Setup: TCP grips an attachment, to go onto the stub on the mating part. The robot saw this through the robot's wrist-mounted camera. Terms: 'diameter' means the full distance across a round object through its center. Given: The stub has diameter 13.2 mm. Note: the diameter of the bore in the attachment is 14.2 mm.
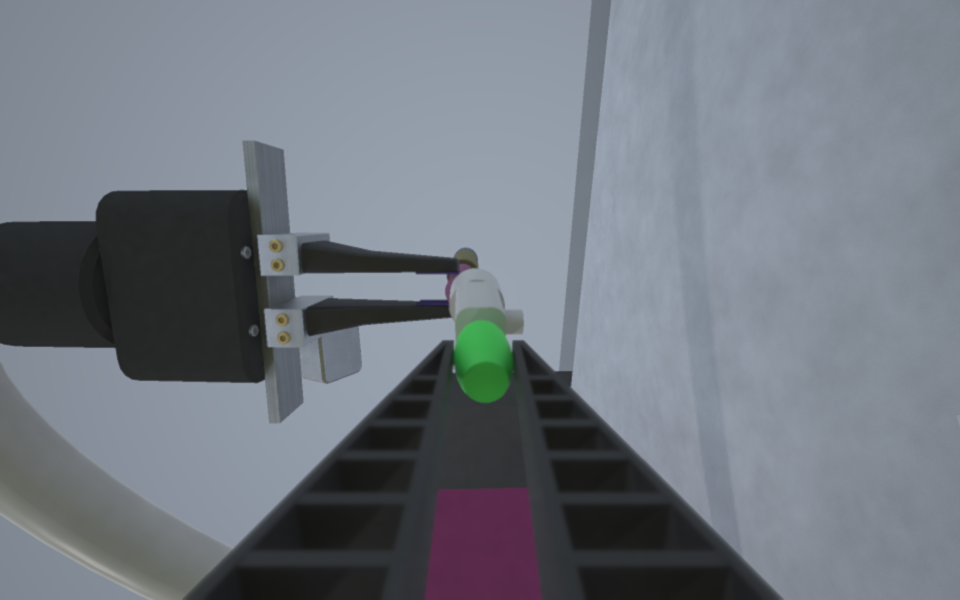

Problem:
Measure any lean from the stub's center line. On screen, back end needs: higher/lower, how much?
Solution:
Higher, 7°

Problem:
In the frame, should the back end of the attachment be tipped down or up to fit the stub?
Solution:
up

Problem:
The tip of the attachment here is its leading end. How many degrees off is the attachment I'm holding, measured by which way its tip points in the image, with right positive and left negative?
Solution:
-2°

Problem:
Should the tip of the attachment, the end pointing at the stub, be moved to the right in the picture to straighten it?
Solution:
Yes

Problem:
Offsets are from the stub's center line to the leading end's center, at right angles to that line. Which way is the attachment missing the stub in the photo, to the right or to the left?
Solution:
It's missing it to the right.
